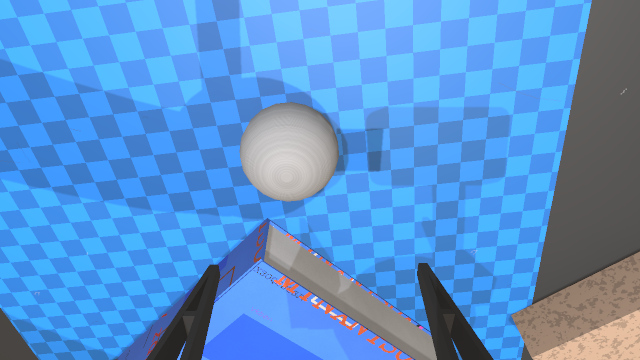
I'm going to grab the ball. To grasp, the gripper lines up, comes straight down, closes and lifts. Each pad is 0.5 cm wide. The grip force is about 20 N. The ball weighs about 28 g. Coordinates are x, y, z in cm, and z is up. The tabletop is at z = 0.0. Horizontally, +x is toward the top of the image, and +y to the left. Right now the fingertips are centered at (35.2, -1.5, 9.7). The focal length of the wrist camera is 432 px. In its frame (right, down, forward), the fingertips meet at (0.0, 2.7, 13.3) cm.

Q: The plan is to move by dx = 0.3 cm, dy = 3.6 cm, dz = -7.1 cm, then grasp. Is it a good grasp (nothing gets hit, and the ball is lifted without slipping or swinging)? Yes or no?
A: No

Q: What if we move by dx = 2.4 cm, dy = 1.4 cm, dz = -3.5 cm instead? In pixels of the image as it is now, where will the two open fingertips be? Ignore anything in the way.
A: (189, 148) and (364, 147)

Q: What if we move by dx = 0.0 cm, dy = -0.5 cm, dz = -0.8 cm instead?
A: (240, 252) and (428, 250)

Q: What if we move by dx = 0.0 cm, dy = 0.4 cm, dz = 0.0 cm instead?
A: (206, 270) and (405, 268)

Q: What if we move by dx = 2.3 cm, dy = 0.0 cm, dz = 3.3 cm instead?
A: (176, 300) and (461, 298)

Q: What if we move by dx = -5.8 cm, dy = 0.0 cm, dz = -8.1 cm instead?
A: (261, 244) and (374, 243)

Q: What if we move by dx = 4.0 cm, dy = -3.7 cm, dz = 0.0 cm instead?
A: (343, 155) and (577, 154)

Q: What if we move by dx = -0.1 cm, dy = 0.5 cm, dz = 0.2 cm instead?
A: (201, 278) and (401, 277)
